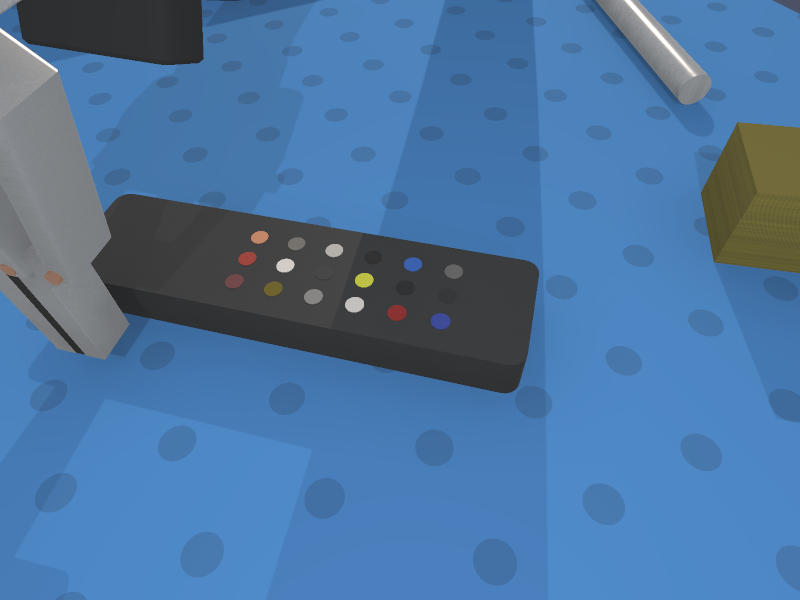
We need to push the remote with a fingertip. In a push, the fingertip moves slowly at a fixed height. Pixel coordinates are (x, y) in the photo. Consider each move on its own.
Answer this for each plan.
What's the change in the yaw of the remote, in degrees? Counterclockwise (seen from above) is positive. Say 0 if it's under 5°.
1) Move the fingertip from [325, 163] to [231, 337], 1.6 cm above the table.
23
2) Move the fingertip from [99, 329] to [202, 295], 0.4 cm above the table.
-12
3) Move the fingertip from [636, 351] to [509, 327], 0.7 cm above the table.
0
